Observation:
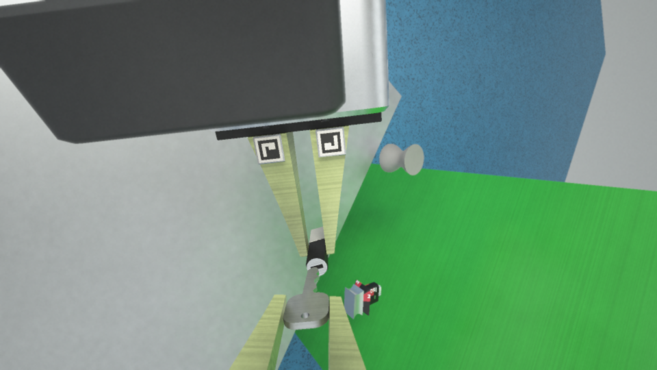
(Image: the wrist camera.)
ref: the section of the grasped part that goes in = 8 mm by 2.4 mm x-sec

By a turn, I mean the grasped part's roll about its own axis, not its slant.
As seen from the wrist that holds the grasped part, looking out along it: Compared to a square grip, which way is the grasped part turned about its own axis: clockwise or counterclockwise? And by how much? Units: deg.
counterclockwise, 9 deg

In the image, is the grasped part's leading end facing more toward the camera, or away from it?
away

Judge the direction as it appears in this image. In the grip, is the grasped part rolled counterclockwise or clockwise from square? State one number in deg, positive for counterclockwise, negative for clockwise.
+9
